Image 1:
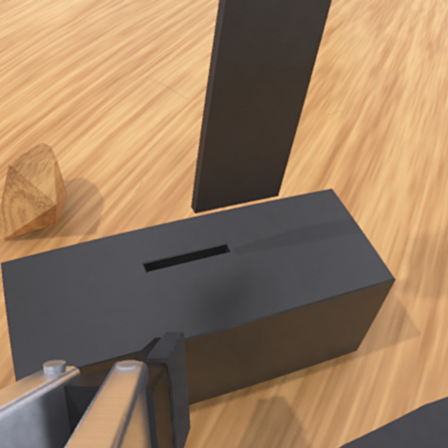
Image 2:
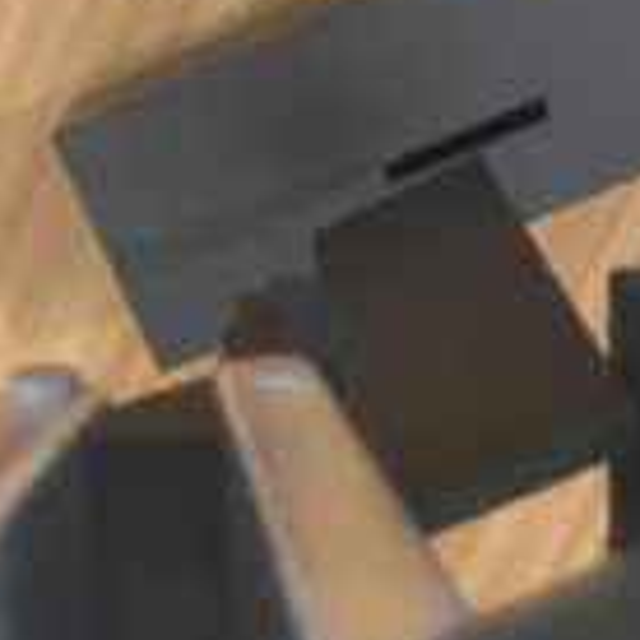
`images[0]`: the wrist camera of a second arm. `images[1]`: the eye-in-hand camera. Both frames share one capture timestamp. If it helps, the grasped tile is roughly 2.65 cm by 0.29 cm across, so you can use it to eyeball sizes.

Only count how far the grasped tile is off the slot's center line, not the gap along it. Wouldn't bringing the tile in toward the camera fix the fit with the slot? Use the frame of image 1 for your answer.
Yes
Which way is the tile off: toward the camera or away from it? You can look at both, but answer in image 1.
Away from the camera, 5.3 mm.
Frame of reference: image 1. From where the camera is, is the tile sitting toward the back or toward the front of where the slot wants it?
back
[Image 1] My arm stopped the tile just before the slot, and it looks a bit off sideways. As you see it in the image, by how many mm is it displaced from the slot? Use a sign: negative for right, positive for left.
-13.0 mm
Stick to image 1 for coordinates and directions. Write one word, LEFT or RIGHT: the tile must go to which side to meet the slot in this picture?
LEFT
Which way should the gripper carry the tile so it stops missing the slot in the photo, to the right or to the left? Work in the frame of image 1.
It should carry it to the left.
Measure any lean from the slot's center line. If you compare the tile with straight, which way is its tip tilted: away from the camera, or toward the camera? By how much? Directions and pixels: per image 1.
Toward the camera, 2.1 degrees
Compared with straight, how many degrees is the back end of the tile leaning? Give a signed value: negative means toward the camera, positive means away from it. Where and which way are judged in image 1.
+2.1°
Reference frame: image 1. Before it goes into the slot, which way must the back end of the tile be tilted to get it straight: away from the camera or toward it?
The back end must be tilted 2.1° toward the camera.
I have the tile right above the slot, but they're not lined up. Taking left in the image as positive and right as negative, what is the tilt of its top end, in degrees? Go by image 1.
-4.0°
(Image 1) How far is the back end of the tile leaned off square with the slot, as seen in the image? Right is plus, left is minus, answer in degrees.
4.0°
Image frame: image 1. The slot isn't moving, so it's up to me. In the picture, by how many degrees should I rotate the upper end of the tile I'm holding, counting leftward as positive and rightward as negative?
4.0°
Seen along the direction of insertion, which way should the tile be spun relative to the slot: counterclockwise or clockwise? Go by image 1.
It should be spun clockwise.
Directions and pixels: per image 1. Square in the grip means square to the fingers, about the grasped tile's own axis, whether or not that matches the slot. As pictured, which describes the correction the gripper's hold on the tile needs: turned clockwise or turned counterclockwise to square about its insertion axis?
It needs to be turned clockwise.
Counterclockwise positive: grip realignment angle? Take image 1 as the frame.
-26.1°
